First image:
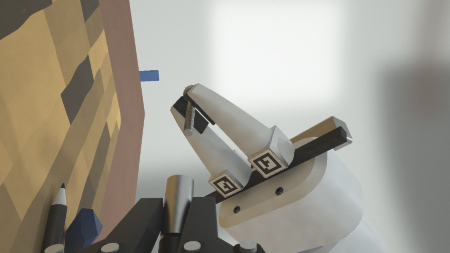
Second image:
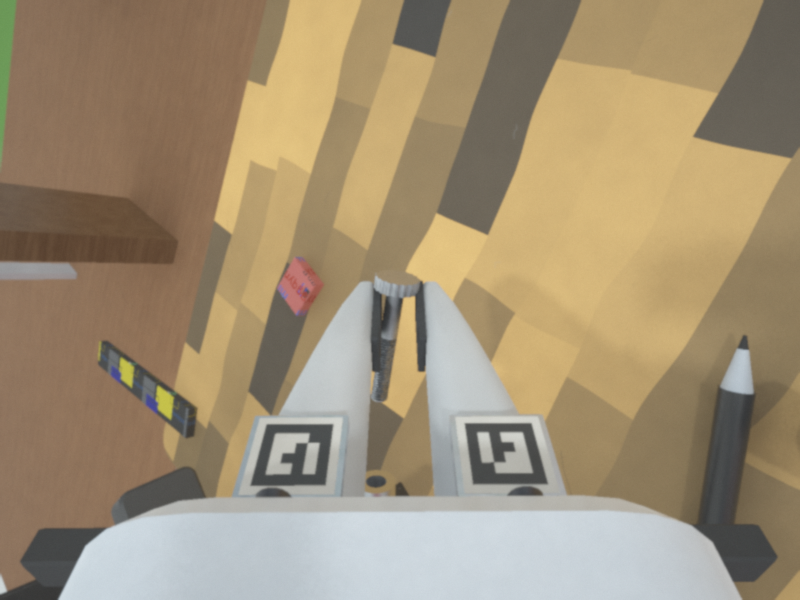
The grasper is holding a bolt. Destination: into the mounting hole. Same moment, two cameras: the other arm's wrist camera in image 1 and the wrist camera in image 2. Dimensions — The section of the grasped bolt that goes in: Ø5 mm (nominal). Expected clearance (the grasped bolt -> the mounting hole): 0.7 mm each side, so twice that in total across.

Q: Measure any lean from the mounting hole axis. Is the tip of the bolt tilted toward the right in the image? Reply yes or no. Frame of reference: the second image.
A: no
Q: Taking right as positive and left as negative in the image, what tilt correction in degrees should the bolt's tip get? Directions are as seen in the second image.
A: 8°
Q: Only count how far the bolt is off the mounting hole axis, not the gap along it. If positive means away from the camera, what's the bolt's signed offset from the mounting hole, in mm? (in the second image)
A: -2.5 mm
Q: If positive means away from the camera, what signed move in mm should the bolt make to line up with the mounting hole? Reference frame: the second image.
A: +2.5 mm
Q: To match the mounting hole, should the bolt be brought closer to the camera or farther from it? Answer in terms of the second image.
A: Farther
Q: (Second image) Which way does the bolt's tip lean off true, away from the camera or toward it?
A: Away
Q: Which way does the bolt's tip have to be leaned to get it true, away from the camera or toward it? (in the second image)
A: Toward
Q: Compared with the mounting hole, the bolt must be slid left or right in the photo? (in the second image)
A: Left
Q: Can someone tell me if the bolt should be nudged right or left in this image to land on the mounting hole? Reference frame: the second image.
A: It should be nudged left.
